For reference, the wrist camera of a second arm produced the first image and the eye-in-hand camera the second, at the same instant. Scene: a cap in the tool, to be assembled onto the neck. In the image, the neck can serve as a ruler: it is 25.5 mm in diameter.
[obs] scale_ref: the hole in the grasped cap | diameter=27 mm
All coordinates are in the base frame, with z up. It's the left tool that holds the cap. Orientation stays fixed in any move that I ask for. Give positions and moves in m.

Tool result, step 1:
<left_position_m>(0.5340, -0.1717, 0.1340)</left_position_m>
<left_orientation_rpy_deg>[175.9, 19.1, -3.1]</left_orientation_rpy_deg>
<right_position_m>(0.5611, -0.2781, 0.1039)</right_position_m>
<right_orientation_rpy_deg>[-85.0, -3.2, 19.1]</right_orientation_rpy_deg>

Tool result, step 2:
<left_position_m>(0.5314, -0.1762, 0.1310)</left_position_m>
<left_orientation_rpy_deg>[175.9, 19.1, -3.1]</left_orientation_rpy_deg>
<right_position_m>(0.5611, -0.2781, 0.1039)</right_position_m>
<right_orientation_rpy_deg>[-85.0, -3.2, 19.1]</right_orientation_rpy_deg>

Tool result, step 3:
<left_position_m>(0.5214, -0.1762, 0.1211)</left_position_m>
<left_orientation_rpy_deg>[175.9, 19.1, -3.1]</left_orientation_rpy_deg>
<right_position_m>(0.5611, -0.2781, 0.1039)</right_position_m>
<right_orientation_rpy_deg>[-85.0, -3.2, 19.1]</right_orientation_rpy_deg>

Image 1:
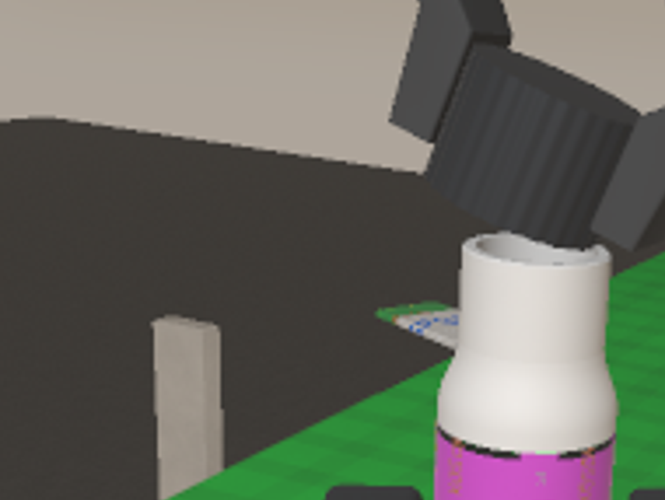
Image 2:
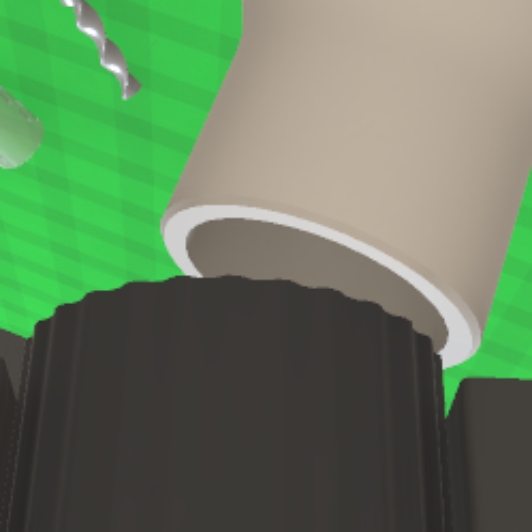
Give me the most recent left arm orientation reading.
[175.9, 19.1, -3.1]
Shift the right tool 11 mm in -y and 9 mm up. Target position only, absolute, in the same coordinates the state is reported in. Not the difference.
(0.5611, -0.2891, 0.1129)
